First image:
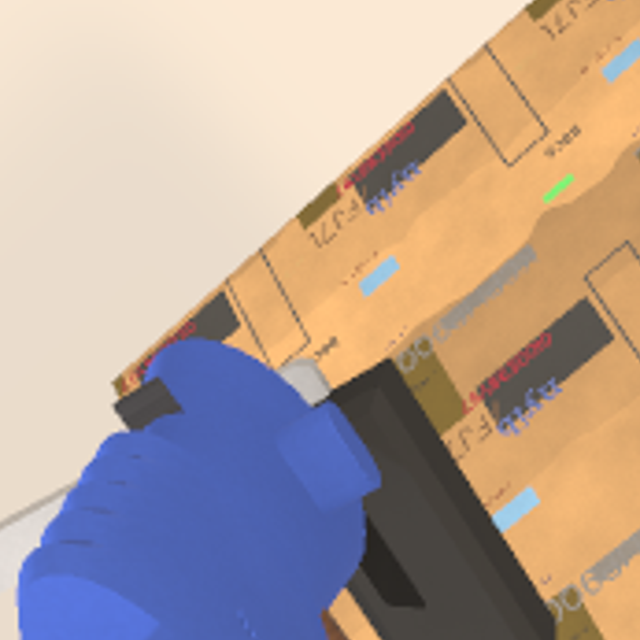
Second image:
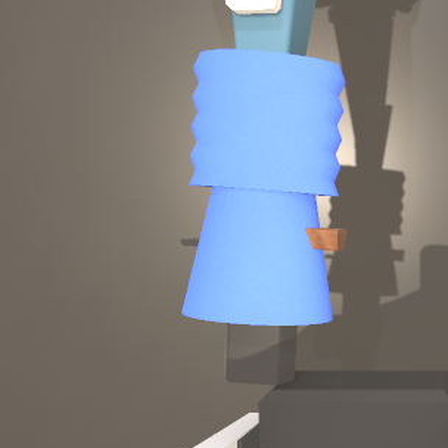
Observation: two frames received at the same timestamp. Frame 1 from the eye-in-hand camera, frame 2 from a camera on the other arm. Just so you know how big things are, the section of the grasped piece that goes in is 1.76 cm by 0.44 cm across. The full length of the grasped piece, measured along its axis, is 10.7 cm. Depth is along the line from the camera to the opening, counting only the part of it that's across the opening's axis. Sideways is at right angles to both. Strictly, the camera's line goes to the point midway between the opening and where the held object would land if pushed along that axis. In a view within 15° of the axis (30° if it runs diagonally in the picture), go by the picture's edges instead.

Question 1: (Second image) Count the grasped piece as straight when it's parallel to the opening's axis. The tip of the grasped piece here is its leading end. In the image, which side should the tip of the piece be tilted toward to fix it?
Right
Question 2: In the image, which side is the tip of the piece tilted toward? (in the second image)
Left
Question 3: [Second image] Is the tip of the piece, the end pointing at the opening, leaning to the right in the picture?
No
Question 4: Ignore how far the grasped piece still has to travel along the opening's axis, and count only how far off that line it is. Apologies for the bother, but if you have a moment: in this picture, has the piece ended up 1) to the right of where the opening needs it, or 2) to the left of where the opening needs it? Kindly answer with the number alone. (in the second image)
2
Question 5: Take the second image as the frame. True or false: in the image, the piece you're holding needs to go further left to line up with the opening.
False
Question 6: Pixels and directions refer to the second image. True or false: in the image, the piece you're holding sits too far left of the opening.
True
